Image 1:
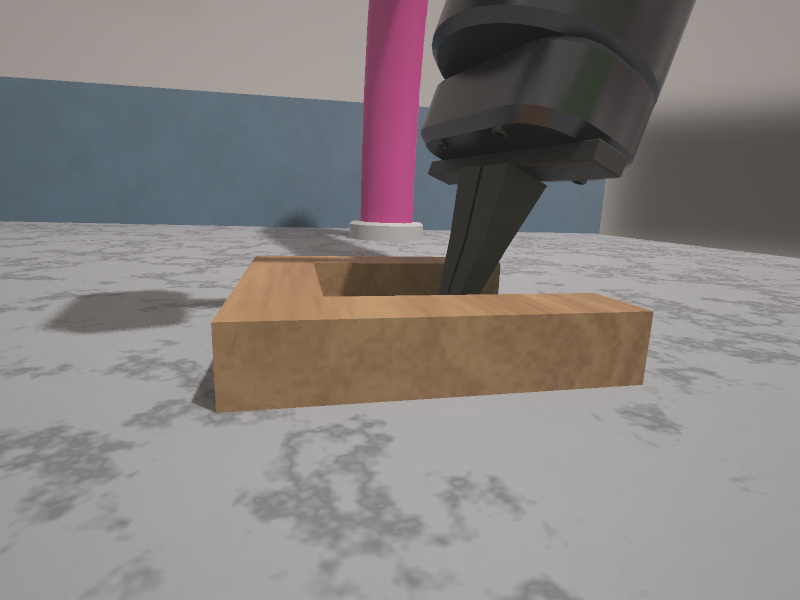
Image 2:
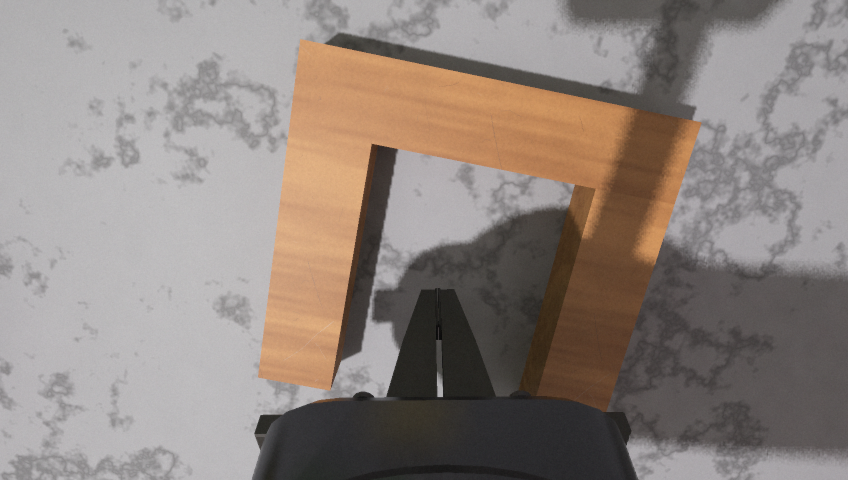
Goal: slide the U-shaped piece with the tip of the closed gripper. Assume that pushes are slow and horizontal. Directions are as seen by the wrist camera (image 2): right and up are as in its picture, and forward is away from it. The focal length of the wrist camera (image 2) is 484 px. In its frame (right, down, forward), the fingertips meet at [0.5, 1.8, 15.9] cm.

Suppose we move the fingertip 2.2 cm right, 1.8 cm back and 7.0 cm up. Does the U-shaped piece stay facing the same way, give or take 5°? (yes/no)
yes

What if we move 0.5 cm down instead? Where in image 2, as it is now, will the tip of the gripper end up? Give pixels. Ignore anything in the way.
[438, 309]

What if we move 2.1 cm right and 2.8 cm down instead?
[502, 381]
